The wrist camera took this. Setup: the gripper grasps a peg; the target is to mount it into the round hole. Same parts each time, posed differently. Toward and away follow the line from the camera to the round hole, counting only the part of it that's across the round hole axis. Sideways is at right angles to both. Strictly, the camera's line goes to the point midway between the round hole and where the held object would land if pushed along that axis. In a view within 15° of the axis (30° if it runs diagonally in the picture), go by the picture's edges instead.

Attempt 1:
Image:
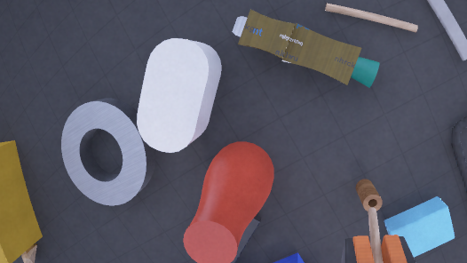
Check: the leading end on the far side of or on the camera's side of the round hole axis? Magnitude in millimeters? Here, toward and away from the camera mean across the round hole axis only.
2 mm to the camera's side
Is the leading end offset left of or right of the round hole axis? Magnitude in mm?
2 mm left
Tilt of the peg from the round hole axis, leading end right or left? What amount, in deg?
9 degrees right

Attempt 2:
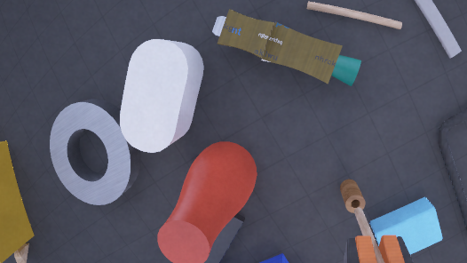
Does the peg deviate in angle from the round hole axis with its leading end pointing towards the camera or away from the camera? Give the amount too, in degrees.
0 degrees
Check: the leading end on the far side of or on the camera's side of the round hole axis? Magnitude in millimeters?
0 mm
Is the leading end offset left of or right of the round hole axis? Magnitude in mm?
0 mm
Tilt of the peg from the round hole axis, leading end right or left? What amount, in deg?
0 degrees

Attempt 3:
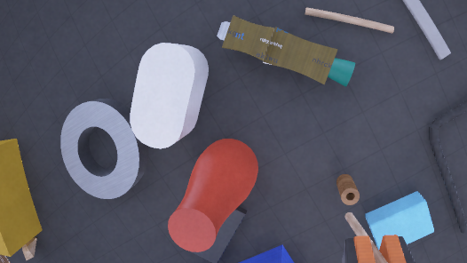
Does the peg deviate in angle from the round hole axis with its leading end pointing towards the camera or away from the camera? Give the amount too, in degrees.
2 degrees away
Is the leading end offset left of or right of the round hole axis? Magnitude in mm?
4 mm left
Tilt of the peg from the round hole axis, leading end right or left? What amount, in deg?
8 degrees left

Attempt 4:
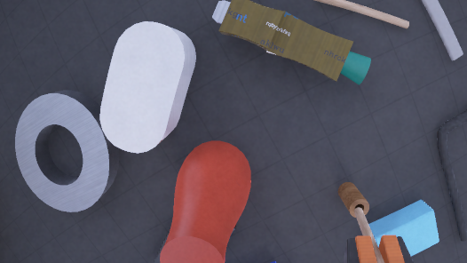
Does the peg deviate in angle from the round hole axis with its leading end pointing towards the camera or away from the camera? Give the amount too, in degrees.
5 degrees away
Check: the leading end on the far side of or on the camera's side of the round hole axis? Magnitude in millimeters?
1 mm to the far side
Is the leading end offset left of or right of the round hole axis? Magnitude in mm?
1 mm left
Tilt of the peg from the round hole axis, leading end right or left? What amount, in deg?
6 degrees right

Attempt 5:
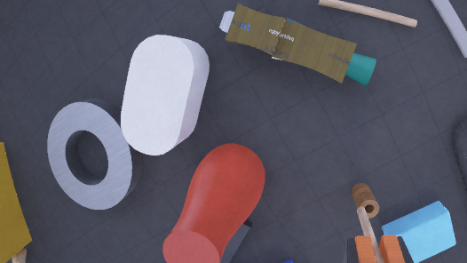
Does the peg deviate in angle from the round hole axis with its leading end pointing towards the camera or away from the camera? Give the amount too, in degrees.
0 degrees
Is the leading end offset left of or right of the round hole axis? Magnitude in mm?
4 mm left
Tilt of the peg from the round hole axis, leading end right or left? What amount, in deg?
2 degrees right

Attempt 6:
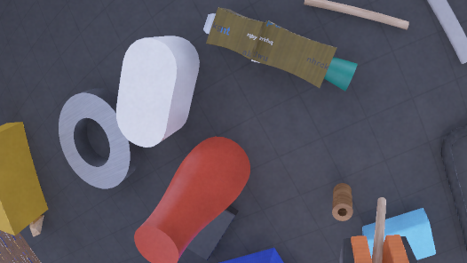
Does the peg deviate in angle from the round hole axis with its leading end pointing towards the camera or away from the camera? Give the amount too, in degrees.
4 degrees towards
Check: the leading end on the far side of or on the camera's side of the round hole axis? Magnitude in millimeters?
5 mm to the camera's side
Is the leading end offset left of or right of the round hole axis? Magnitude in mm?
19 mm right
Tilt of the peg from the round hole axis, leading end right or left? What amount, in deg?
9 degrees right

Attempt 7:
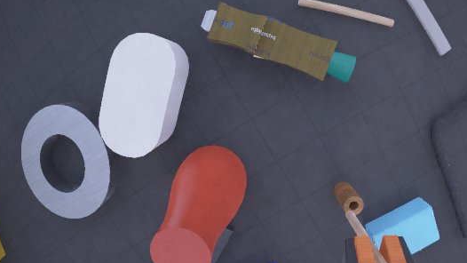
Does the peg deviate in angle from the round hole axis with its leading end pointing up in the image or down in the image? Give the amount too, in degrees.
0 degrees
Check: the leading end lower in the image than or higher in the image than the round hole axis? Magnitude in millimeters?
3 mm lower
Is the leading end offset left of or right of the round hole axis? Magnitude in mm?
2 mm left
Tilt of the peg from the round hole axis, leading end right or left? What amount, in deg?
0 degrees
